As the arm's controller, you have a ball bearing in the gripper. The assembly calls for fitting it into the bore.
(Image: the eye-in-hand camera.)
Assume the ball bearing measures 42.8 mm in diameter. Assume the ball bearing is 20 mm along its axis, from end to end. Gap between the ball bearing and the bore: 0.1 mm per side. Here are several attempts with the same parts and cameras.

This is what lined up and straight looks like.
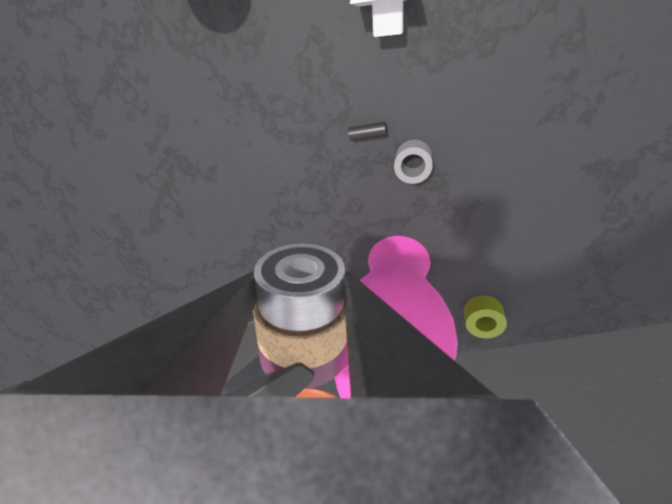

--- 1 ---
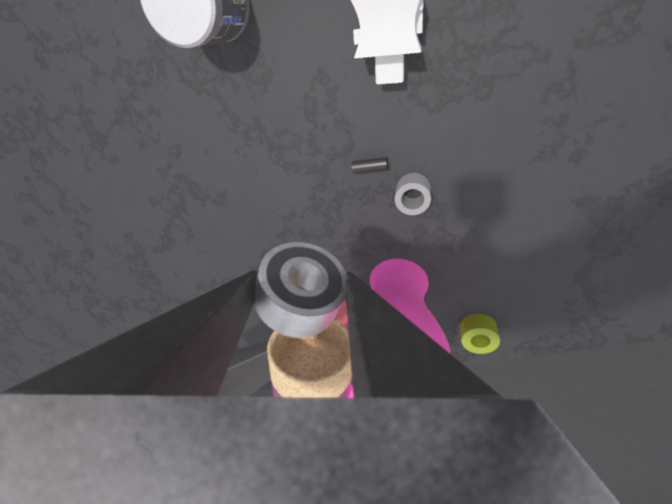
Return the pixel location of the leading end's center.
(296, 298)
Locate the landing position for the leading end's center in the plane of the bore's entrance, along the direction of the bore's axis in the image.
(299, 344)

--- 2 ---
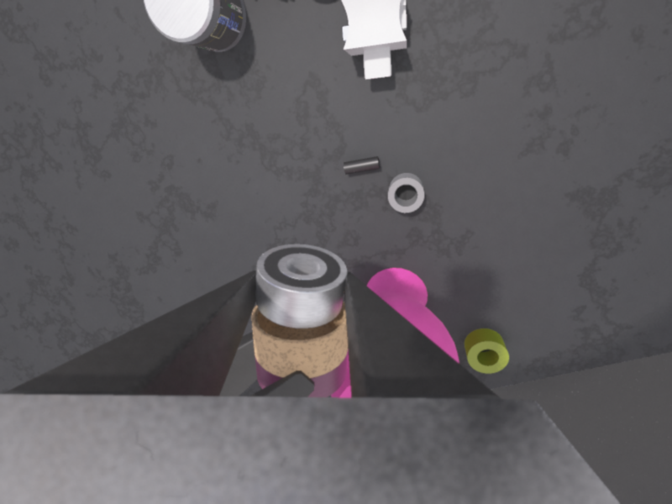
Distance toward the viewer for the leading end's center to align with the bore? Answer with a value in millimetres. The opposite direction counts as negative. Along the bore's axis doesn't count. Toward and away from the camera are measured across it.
2.3
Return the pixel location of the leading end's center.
(299, 298)
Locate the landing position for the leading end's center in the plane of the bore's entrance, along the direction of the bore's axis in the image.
(299, 309)

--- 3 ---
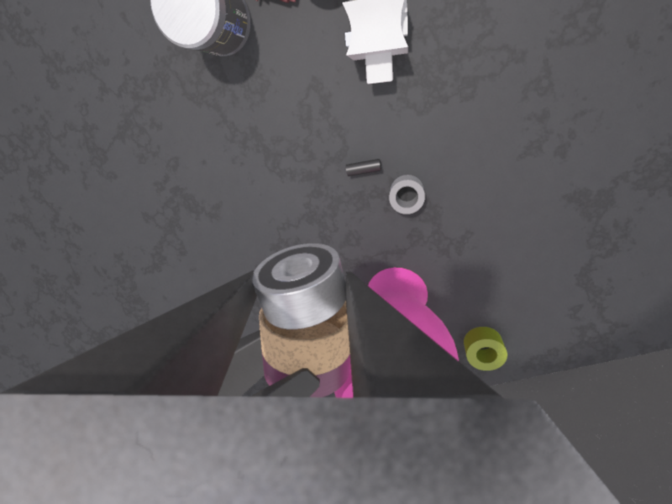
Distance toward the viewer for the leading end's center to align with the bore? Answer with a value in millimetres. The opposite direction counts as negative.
-3.9
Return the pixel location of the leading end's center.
(305, 298)
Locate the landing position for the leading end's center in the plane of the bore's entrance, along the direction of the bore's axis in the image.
(306, 315)

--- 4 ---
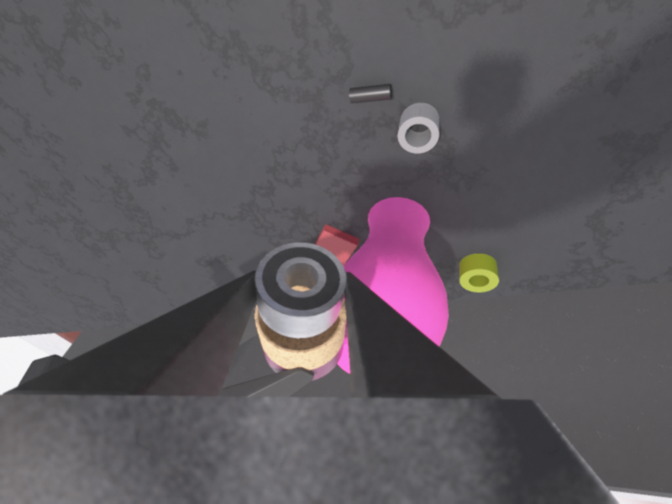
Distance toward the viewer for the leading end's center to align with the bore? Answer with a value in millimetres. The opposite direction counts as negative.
0.1
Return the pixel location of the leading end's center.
(299, 299)
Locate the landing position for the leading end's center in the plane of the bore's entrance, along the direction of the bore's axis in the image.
(300, 310)

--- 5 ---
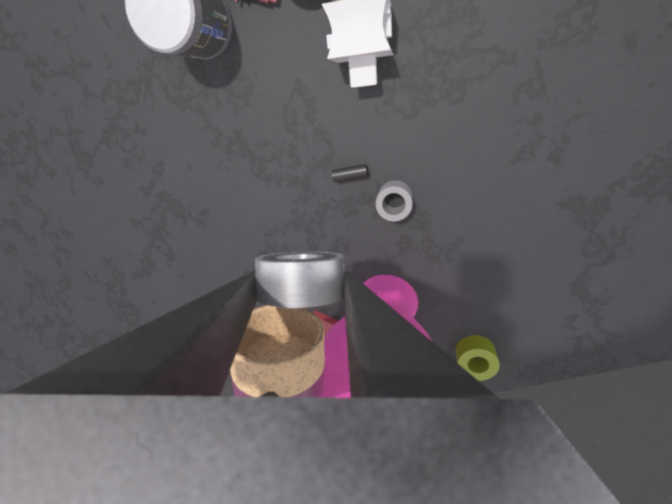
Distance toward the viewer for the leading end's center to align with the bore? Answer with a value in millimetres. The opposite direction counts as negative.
2.1
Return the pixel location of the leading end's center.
(301, 296)
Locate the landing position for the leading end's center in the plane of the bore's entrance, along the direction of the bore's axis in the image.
(302, 325)

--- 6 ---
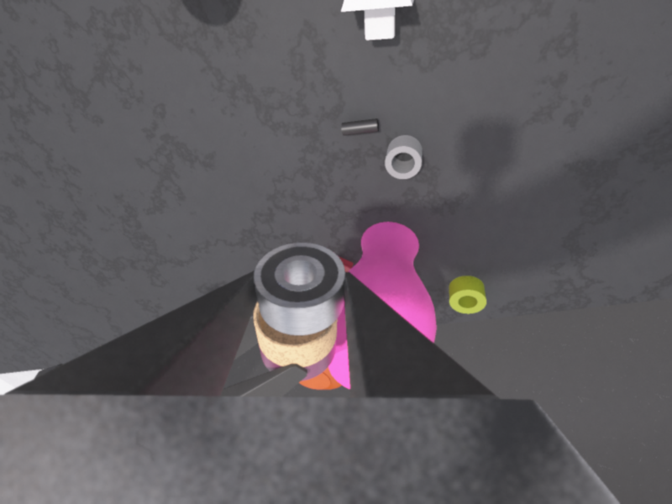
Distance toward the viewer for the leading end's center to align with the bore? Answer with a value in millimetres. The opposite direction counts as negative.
-13.7
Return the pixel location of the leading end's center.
(301, 299)
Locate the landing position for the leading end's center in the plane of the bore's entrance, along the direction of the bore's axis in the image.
(303, 330)

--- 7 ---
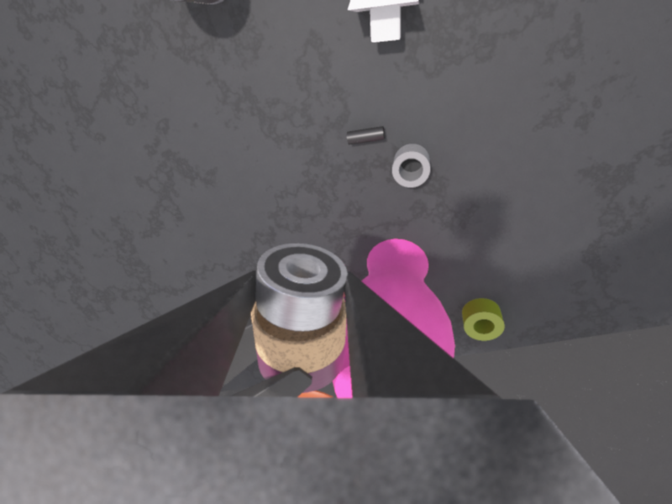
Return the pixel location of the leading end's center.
(298, 299)
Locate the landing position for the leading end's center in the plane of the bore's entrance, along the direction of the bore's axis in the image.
(299, 307)
